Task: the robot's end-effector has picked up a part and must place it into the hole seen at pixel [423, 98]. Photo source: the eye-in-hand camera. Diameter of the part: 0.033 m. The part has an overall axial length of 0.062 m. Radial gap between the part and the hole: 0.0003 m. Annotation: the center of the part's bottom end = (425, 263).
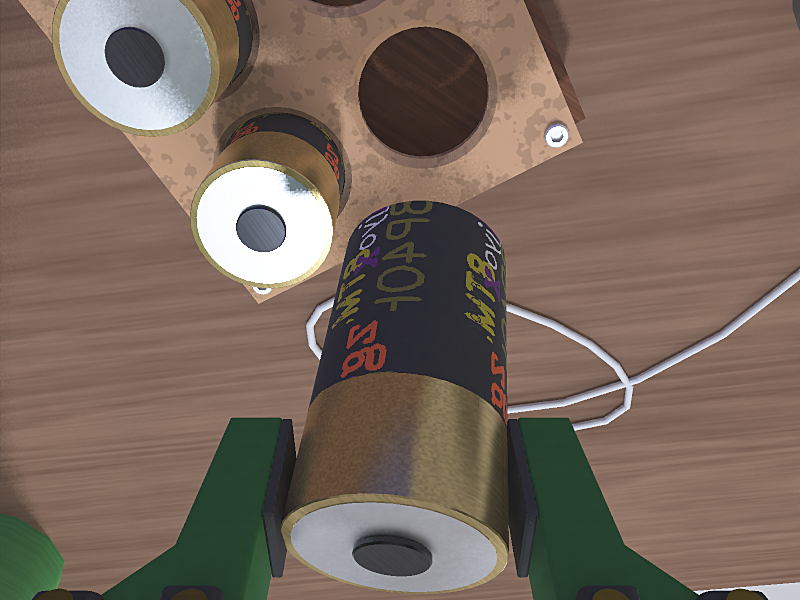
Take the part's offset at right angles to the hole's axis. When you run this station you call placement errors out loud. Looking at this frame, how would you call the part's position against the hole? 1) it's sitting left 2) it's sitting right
1
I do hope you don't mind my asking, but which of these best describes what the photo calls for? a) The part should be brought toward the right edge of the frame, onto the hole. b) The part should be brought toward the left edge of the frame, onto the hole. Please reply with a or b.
a
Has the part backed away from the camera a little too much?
Yes
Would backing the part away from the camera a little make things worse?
Yes
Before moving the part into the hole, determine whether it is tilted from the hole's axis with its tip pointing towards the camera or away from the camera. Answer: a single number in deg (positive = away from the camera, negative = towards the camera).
-13.5
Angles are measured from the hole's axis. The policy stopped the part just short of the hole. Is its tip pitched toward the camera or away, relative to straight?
Its tip is pitched toward the camera.
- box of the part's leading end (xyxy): [346, 199, 505, 316]
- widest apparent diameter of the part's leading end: 159 px
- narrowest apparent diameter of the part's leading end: 116 px
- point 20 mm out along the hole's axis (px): (426, 122)
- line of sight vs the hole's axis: 15.3°
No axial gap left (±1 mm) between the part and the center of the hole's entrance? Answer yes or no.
no
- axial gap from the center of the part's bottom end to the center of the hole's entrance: 0.0502 m
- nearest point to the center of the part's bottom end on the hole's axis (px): (431, 170)
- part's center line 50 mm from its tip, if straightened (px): (436, 432)
